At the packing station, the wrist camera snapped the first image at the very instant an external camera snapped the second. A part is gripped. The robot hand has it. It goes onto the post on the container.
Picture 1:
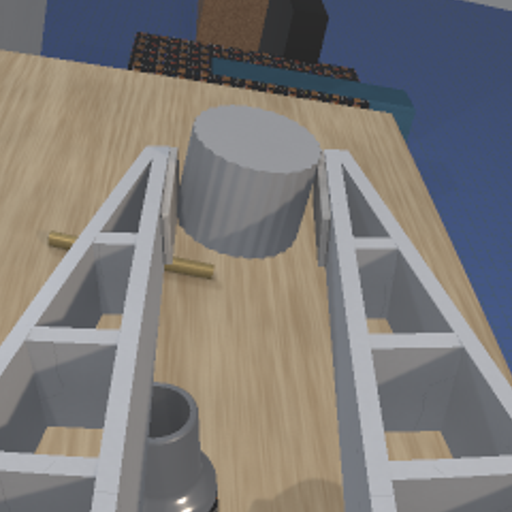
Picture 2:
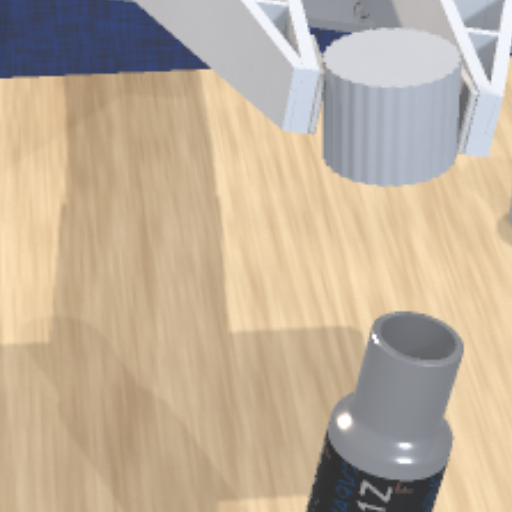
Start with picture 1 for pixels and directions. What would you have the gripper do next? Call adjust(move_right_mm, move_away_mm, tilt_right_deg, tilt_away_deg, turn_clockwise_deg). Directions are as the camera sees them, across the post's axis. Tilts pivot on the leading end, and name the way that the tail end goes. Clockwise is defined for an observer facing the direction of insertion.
adjust(-17.0, -7.0, -12, 2, 0)
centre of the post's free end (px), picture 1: (153, 411)
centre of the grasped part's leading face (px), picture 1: (236, 220)
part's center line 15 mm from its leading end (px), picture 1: (254, 150)
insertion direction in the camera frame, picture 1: [-0.06, 0.89, 0.46]
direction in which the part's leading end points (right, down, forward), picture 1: [-0.27, 0.86, 0.45]
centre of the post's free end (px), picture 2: (418, 337)
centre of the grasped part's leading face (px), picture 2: (389, 154)
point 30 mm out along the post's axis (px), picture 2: (458, 198)
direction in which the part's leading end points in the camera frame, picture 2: [0.03, 0.79, 0.61]
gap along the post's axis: 41.2 mm
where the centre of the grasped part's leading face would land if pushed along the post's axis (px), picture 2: (338, 353)
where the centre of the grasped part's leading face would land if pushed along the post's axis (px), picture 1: (235, 385)
